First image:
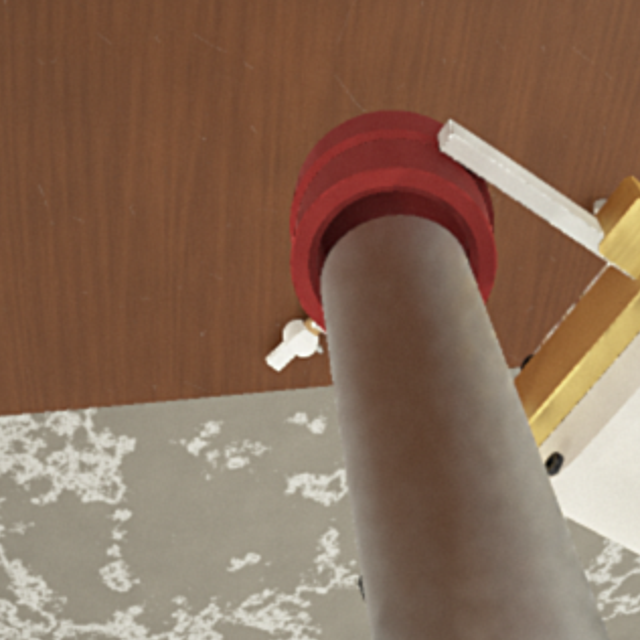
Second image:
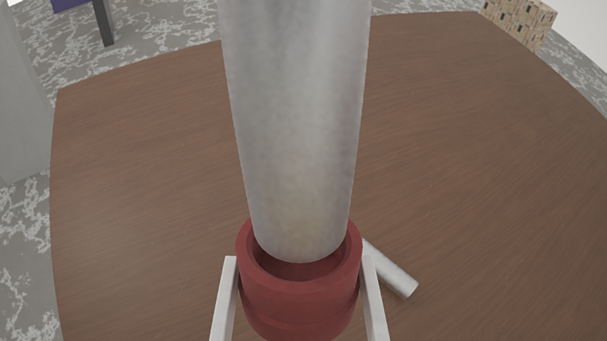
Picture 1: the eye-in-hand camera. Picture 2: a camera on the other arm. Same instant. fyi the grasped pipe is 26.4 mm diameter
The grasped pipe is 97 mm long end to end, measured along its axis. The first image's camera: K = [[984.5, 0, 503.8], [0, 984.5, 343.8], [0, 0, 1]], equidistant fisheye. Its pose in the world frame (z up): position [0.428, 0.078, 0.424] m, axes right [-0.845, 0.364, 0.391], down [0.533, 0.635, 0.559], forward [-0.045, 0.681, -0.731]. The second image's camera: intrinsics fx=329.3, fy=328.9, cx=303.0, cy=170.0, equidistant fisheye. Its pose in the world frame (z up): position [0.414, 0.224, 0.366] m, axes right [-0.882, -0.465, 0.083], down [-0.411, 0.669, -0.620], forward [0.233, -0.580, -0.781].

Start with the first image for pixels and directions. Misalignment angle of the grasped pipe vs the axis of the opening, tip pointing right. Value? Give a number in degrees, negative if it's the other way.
-6

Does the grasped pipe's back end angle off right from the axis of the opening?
Yes
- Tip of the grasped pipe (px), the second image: [300, 223]

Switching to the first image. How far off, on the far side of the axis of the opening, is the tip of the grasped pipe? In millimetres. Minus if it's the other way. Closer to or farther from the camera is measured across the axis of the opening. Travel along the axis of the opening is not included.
0
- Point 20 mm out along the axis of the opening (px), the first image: [396, 318]
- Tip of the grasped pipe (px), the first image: [395, 281]
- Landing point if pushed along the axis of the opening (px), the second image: [299, 240]
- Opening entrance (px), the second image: [298, 240]
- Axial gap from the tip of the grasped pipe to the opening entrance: 7 mm
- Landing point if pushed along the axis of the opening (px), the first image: [394, 265]
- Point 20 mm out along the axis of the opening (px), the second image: [298, 186]

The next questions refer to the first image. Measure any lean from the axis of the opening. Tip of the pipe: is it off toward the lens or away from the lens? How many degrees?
Toward the lens, 6°

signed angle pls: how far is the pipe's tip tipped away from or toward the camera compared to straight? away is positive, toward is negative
-6°
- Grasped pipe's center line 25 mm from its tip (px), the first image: [416, 365]
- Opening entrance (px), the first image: [393, 266]
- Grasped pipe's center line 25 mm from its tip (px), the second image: [298, 154]
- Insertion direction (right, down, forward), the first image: [-0.12, -0.49, 0.86]
